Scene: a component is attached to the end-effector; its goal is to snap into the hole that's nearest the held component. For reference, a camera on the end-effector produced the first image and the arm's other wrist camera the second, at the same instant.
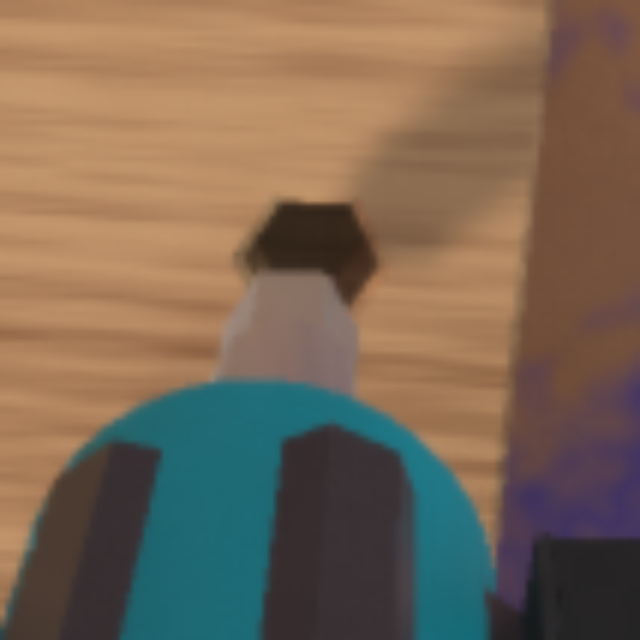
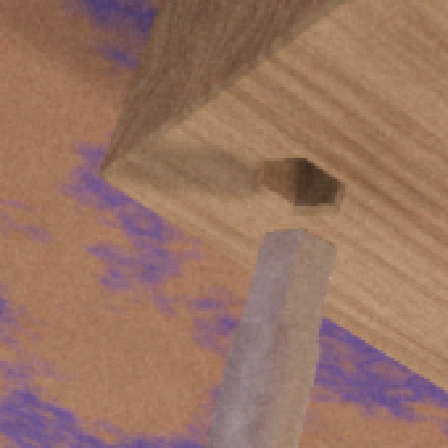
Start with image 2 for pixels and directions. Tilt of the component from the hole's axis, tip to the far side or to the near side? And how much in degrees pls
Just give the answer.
1° to the far side
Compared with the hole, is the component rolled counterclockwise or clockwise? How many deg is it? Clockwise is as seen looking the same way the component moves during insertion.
2° counterclockwise
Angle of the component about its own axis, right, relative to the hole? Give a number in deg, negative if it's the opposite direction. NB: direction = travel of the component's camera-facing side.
-2
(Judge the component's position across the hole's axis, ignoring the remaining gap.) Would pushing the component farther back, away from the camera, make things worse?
No
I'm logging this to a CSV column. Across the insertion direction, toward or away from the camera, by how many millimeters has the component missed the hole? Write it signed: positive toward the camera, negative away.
1
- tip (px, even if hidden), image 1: (291, 324)
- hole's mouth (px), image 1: (311, 263)
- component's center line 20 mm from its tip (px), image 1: (276, 452)
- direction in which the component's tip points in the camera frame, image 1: [0.09, -0.37, 0.93]
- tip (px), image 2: (299, 248)
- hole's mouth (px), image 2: (297, 187)
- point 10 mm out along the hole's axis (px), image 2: (268, 277)
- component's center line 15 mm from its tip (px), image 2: (264, 390)
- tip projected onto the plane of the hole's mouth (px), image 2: (319, 187)
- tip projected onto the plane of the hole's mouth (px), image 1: (290, 291)
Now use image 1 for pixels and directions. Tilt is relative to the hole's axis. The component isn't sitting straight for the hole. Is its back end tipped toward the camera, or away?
Away
